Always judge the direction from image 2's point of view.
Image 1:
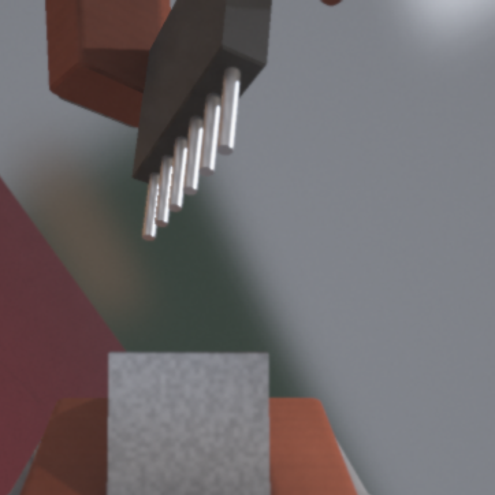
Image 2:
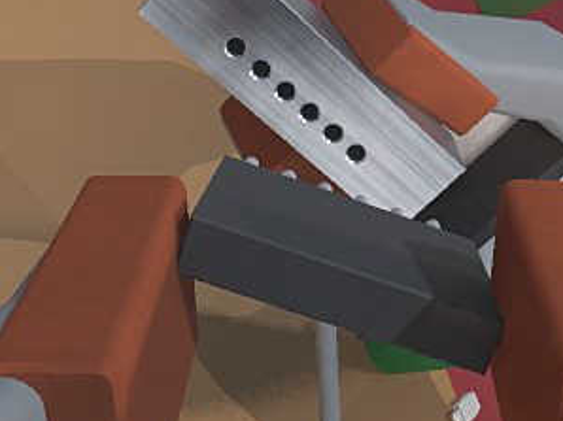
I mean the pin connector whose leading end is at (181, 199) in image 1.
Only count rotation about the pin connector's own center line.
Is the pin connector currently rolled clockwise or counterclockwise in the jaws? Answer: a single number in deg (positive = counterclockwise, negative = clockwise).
-19
